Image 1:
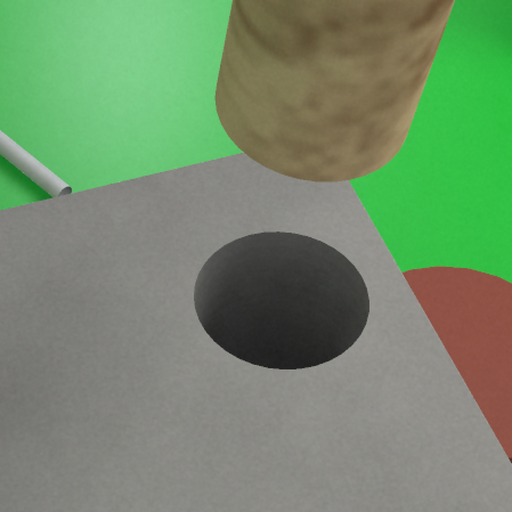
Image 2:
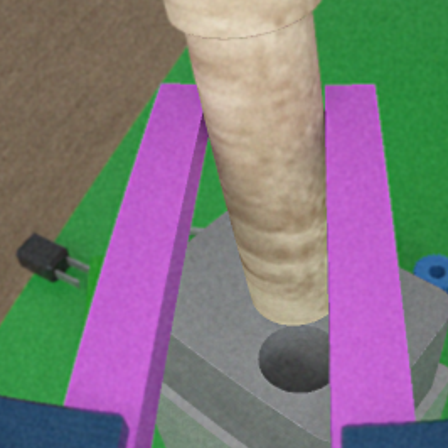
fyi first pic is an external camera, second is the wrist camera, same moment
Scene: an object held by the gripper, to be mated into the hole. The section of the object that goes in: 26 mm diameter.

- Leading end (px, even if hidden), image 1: (309, 116)
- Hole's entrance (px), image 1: (281, 298)
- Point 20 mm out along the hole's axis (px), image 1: (292, 210)
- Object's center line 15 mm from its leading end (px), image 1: (331, 35)
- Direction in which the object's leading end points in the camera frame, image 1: [-0.10, 0.59, 0.80]
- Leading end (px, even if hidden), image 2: (297, 292)
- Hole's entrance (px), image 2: (299, 357)
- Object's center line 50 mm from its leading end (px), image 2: (272, 159)
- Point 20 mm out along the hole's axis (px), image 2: (298, 323)
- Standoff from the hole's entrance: 37.7 mm
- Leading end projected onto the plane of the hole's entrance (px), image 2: (299, 361)
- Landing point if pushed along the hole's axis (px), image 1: (285, 292)
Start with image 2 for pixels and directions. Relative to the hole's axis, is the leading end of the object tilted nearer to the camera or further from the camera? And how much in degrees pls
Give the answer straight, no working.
0°
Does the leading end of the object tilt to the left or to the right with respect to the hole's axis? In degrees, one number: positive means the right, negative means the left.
6
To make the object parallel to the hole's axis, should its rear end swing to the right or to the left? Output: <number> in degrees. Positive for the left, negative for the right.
-6
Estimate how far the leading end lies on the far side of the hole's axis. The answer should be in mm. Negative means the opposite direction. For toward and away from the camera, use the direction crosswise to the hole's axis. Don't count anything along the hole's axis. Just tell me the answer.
-1.3
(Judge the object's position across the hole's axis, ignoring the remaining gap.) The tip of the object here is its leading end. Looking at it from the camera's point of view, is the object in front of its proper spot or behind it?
front
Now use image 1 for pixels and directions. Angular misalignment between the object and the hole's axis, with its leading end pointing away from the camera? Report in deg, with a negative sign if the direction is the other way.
2
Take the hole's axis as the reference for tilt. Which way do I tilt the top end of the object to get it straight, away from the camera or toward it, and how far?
Away from the camera, 2 degrees
